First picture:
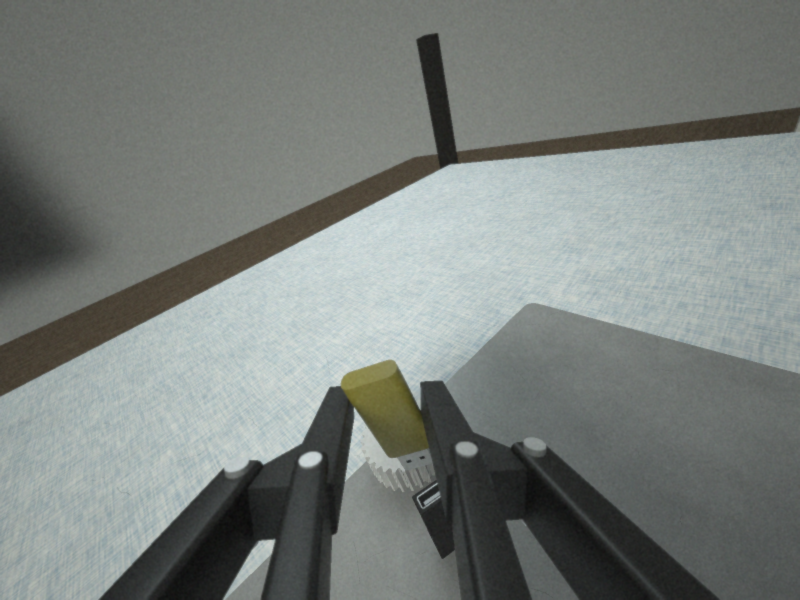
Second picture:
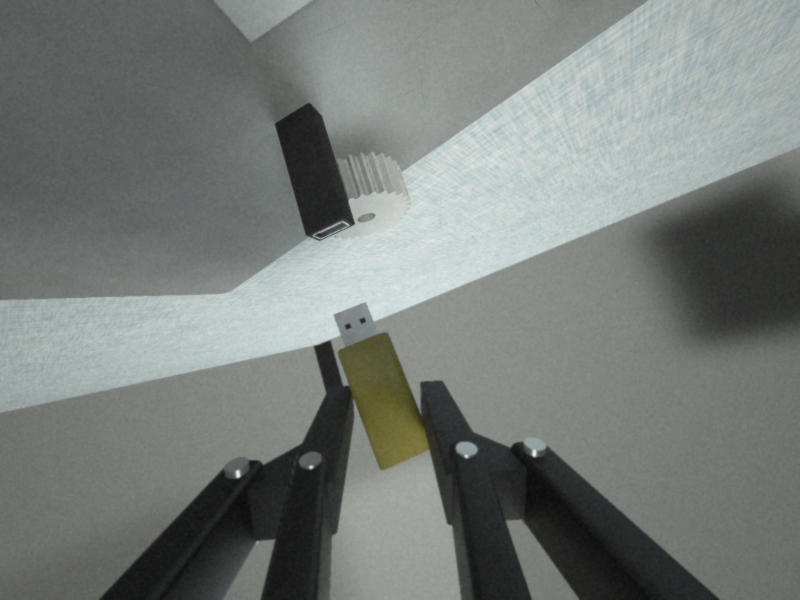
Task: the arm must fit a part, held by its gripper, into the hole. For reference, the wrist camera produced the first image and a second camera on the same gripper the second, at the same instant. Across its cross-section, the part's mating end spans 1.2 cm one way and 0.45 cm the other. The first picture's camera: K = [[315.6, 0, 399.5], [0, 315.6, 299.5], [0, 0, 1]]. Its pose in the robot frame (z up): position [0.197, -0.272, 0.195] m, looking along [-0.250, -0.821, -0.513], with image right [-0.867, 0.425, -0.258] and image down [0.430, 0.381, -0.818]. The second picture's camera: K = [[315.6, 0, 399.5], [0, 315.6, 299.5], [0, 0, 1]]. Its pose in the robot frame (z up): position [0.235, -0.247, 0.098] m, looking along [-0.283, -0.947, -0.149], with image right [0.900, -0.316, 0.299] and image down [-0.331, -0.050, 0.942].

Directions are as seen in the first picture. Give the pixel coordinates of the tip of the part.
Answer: (419, 461)
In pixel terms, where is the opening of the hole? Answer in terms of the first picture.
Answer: (432, 494)
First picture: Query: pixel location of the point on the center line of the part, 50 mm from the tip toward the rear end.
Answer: (370, 377)
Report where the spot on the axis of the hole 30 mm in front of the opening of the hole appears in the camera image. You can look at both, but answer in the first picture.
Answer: (416, 456)
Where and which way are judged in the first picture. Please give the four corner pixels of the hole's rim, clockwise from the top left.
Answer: (417, 497), (440, 481), (446, 491), (422, 507)
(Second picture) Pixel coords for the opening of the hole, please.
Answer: (331, 230)
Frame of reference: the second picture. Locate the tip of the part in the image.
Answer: (350, 309)
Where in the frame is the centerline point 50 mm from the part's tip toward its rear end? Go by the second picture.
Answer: (404, 451)
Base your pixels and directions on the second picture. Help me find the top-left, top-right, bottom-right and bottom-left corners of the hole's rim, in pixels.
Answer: (313, 235), (342, 221), (348, 225), (320, 238)
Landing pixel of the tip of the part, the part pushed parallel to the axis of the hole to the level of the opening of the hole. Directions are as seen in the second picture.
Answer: (326, 228)
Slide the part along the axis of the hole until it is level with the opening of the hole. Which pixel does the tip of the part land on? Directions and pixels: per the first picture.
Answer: (435, 500)
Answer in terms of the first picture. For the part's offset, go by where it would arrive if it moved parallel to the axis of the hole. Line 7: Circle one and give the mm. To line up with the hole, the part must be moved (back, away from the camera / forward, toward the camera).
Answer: Back, away from the camera, 3 mm
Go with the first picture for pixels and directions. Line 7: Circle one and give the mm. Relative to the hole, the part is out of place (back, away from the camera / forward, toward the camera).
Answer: Forward, toward the camera, 3 mm
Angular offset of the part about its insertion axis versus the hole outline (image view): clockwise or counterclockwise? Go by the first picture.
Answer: clockwise
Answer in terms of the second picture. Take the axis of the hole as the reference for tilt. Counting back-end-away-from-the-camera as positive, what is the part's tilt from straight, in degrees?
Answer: -2 degrees
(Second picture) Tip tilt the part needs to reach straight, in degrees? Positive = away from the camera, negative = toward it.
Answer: -2°
